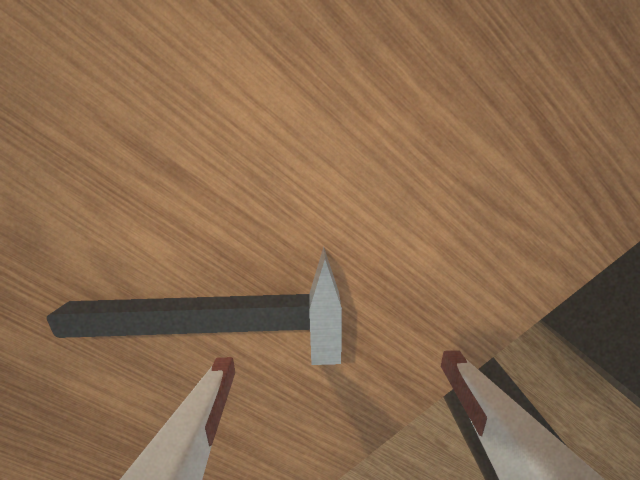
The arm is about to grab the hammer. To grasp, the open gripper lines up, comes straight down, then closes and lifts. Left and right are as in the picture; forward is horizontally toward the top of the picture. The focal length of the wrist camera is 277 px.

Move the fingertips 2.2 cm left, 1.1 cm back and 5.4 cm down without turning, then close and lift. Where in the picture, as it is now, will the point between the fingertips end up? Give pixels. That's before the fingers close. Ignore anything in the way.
(297, 310)

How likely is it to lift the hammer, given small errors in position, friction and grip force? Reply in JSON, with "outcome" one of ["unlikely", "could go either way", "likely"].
{"outcome": "could go either way"}

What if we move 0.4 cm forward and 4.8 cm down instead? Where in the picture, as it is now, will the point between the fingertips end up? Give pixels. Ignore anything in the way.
(331, 296)

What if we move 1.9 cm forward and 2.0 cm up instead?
(345, 361)

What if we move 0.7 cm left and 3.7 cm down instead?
(321, 312)

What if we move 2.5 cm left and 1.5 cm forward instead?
(281, 335)
